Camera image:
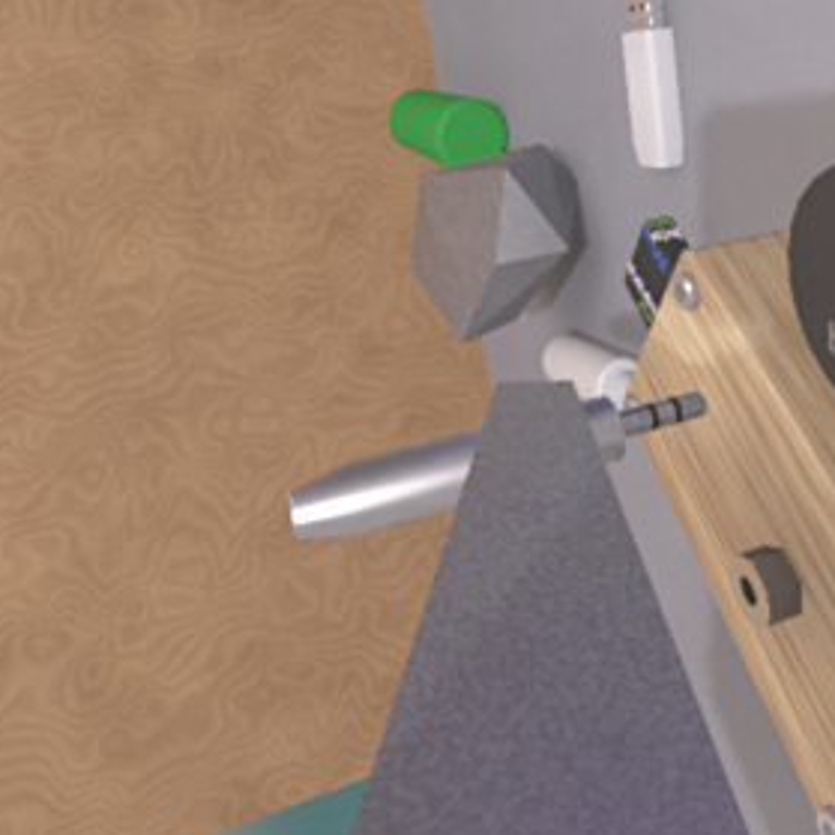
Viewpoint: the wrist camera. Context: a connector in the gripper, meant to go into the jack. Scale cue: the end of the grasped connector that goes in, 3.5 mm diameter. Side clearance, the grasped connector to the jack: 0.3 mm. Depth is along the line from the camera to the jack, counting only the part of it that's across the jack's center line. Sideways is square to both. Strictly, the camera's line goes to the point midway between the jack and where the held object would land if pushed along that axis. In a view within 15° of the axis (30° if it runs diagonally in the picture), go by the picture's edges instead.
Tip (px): (702, 402)
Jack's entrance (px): (748, 591)
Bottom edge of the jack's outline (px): (753, 606)
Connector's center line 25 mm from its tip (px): (533, 448)
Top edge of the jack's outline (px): (742, 575)
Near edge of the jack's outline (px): (754, 590)
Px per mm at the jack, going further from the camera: 3.1
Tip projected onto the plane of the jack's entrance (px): (746, 390)
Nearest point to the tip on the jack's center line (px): (706, 606)
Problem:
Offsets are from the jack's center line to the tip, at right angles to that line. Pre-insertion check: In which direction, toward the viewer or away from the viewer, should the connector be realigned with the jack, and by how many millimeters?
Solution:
Away from the viewer, 20 mm
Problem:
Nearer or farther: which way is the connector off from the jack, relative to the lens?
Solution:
Nearer
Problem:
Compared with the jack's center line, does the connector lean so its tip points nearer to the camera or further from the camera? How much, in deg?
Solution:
0°
